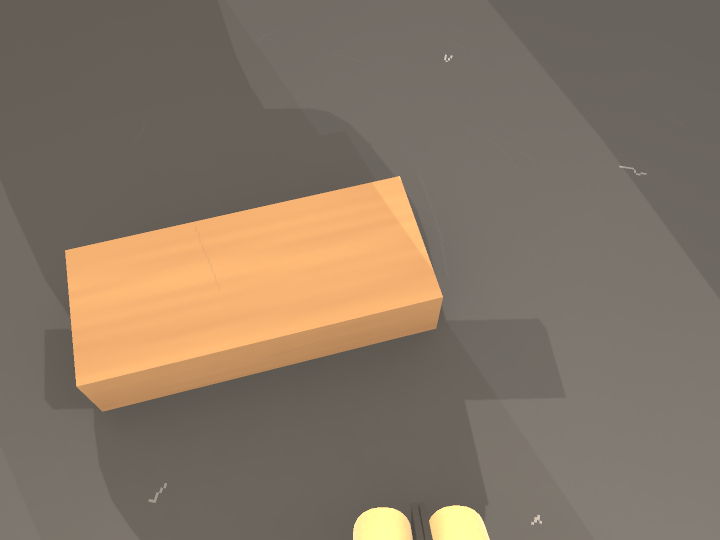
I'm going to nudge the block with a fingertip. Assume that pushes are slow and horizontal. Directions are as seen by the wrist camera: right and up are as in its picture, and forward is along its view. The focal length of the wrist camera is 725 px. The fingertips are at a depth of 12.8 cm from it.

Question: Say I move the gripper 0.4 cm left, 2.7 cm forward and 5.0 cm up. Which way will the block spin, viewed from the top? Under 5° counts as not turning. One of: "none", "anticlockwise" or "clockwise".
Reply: anticlockwise

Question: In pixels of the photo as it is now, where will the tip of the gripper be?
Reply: (389, 248)

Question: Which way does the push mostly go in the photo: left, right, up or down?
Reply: up

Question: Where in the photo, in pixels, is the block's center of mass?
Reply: (255, 290)

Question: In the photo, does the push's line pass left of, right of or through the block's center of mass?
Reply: Right of it

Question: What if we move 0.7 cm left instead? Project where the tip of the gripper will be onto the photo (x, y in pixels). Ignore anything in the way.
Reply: (376, 526)
